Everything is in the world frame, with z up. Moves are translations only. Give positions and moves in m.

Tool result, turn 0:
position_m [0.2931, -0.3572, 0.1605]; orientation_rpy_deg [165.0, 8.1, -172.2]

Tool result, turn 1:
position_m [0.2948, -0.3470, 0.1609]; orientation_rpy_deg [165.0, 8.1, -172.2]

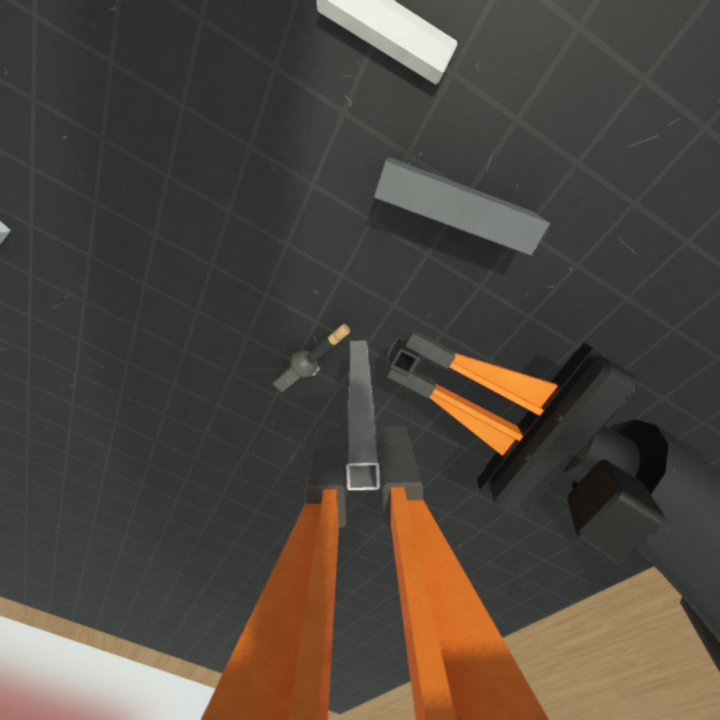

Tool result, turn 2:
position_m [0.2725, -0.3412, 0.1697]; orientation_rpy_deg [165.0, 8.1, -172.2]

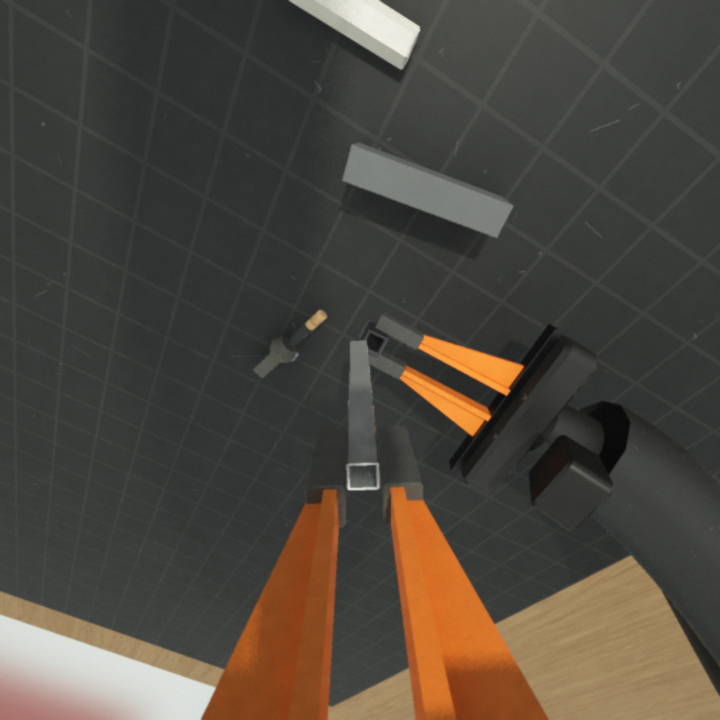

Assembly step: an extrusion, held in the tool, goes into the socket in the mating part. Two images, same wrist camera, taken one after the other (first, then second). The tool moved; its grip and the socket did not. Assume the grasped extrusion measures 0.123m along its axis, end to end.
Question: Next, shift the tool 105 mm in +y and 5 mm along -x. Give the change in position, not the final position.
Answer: [-0.0050, 0.1050, 0.0000]
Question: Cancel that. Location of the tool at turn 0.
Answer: [0.2931, -0.3572, 0.1605]
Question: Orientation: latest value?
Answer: [165.0, 8.1, -172.2]
